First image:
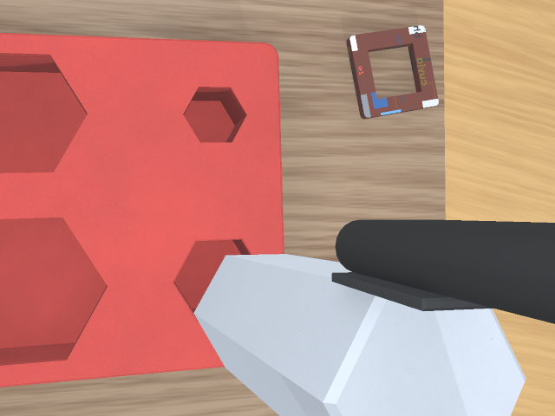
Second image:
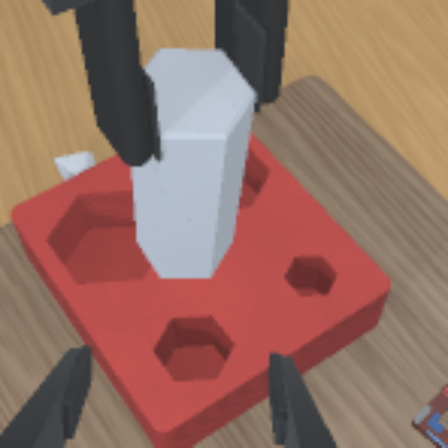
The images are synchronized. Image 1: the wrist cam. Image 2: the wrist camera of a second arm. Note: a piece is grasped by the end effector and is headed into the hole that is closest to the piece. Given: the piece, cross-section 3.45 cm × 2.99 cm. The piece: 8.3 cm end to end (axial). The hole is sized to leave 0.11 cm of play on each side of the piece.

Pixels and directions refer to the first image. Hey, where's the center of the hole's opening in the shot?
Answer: (220, 279)
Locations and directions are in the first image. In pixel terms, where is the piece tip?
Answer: (255, 309)
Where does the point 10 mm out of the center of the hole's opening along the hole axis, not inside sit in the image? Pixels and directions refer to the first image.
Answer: (223, 282)
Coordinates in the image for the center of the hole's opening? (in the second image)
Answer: (193, 346)
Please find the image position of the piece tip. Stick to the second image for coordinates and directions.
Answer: (184, 243)
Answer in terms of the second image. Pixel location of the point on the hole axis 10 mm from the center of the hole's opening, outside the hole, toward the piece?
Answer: (192, 336)
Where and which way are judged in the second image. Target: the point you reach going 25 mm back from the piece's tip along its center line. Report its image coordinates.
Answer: (186, 206)
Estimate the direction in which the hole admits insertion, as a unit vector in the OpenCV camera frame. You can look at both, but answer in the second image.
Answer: [0.01, 0.50, 0.87]
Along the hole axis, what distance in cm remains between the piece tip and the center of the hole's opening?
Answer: 7.93 cm
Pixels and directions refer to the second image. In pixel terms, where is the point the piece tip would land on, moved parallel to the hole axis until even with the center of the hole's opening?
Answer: (194, 343)
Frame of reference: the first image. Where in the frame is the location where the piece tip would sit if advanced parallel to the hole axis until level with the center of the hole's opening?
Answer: (217, 277)
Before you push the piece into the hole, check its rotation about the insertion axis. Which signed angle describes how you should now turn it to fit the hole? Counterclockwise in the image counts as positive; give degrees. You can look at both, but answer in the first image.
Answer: +2°
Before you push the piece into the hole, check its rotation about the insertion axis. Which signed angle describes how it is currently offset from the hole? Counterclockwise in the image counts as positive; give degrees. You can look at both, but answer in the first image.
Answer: -2°
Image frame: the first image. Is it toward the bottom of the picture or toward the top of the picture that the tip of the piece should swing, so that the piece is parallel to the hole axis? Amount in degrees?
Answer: 1° up
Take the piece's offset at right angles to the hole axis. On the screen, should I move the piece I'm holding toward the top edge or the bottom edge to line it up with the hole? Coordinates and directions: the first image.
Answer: bottom
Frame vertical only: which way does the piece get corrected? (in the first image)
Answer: Toward the bottom
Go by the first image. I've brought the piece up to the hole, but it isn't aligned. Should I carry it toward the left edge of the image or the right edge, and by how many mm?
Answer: The right edge, 1.3 mm
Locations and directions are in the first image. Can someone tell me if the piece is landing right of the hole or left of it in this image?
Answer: It's landing left of it.
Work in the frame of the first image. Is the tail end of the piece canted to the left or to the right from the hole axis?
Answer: Right
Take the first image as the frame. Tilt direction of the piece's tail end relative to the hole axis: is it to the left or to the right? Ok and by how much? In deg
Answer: 7° right
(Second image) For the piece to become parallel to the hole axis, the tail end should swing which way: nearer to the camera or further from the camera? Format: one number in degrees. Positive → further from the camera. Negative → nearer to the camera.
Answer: +6
